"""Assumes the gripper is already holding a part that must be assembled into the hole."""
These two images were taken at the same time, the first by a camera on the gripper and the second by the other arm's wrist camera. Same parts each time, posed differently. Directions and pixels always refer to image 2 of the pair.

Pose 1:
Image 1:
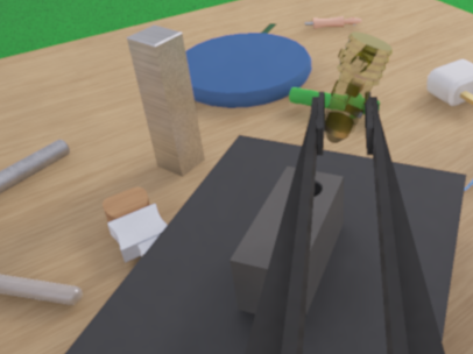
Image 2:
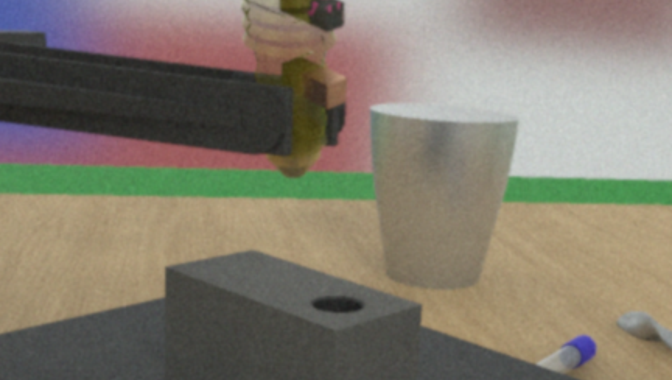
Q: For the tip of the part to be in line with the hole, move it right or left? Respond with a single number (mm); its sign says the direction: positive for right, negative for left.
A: 10.4
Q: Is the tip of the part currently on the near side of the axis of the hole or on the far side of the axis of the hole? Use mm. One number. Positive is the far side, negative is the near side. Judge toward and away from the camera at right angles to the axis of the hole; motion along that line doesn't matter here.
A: -6.6
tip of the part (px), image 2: (293, 172)
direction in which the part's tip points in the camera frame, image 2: [-0.06, 0.81, 0.58]

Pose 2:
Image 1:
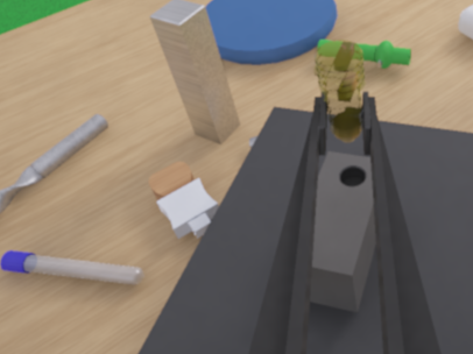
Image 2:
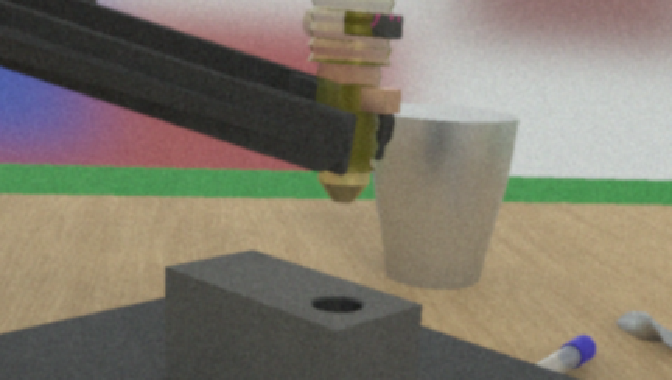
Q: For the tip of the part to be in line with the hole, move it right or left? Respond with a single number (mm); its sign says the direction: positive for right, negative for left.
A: 0.0
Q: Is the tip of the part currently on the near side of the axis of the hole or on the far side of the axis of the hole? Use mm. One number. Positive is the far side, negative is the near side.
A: 0.1
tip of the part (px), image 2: (342, 200)
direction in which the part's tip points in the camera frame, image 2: [-0.07, 0.97, 0.23]

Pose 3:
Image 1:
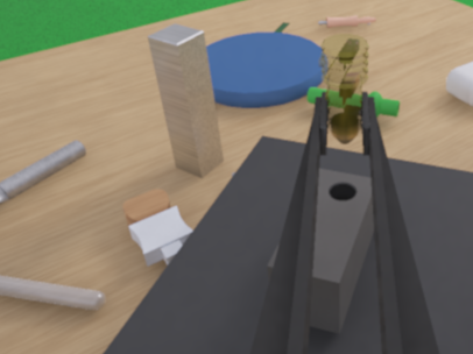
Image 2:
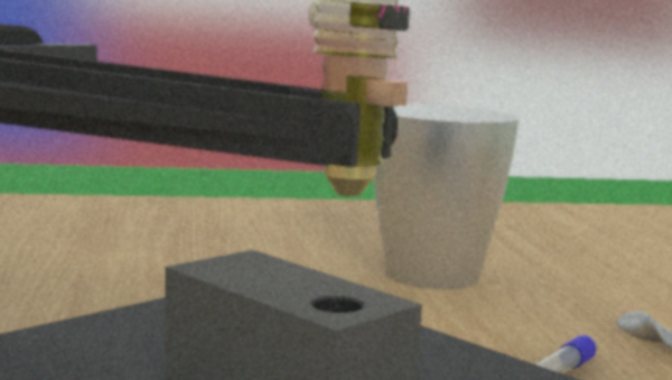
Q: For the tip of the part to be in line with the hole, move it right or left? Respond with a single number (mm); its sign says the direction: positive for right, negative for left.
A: -1.1
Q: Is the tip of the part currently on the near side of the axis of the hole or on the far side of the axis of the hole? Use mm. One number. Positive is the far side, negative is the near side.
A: -1.7
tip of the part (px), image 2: (348, 194)
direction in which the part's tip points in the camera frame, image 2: [-0.07, 0.97, 0.23]
